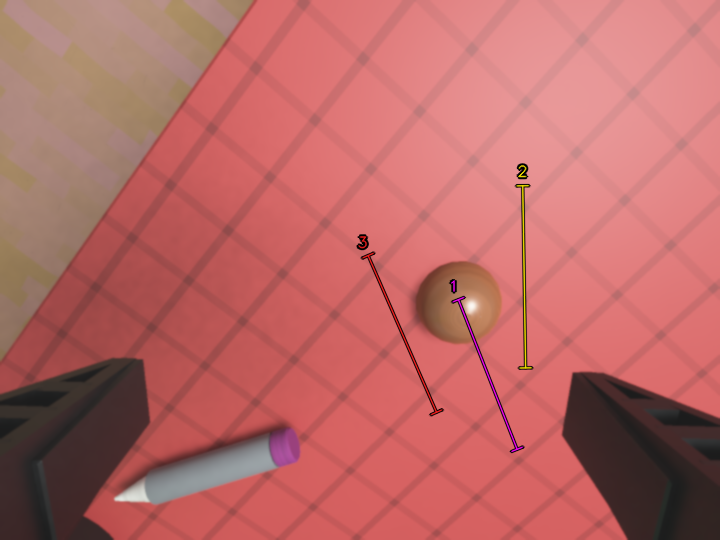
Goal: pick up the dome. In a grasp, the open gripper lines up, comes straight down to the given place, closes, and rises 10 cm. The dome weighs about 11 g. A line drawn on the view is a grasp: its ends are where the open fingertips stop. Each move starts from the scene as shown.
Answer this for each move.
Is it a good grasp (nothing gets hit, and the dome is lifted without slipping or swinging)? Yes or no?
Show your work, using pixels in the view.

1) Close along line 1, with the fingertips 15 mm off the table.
Open fingertips: [458, 299] and [517, 449]
Way in: a finger hits the dome at [459, 302].
Answer: No

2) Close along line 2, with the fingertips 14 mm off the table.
Open fingertips: [522, 185] and [525, 367]
Way in: clear.
Between the pads: nothing. They close 5 mm to the side of it.
Answer: No
